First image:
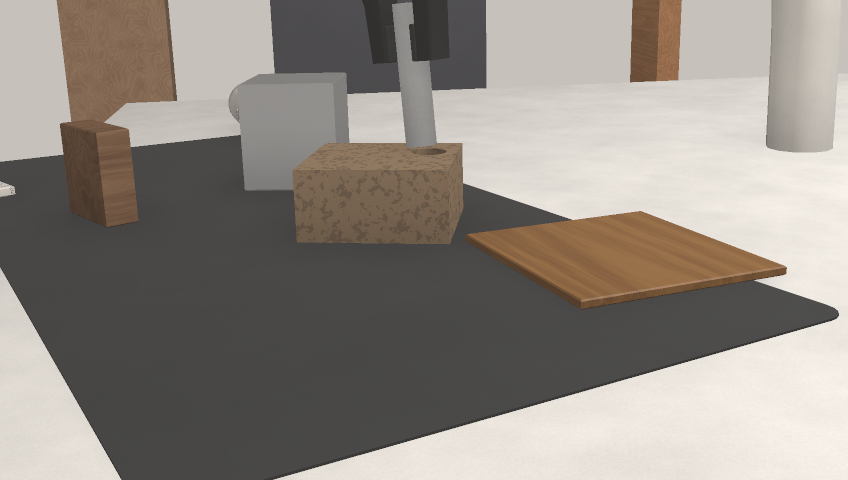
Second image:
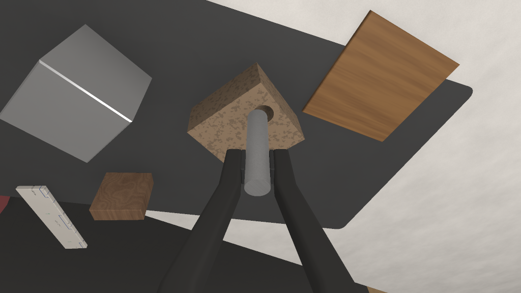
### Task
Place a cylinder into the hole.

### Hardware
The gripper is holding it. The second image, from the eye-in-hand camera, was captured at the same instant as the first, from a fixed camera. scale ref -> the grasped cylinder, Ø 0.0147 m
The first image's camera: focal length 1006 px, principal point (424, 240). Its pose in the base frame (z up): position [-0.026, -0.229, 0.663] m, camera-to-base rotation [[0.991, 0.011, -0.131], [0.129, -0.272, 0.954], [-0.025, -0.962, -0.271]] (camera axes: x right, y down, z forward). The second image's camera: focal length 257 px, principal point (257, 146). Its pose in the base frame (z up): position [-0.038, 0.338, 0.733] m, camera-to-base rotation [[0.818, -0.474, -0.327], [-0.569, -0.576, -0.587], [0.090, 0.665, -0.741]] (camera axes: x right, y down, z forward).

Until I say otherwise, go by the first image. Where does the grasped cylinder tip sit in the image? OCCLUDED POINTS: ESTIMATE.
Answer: (421, 144)
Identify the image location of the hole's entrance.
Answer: (429, 151)
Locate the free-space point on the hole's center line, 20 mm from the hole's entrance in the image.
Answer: (428, 109)
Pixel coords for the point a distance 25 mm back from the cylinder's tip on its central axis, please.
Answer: (416, 92)
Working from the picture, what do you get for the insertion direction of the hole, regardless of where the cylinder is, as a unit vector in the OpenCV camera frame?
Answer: [0.03, 0.96, 0.27]
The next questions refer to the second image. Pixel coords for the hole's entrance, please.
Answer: (262, 114)
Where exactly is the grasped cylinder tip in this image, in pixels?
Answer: (257, 117)
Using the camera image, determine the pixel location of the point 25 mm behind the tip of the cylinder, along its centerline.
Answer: (257, 139)
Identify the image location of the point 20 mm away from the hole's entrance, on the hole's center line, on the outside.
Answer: (266, 131)
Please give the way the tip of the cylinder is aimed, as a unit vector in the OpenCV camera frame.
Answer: [0.00, -0.67, 0.74]
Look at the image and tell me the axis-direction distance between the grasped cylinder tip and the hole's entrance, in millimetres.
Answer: 2.9
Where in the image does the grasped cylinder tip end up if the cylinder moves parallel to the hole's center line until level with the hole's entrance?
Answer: (257, 115)
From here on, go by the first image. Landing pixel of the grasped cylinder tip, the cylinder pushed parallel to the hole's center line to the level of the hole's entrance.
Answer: (421, 150)
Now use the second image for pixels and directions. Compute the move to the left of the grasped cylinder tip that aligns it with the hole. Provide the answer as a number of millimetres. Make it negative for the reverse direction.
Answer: -4.4
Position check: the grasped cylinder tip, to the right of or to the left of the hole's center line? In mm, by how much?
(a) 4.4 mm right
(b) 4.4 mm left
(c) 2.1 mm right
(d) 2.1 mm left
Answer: b
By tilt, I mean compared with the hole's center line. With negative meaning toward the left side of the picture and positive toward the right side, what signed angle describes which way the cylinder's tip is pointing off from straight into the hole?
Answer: +5.2°
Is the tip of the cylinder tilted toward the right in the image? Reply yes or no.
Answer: yes
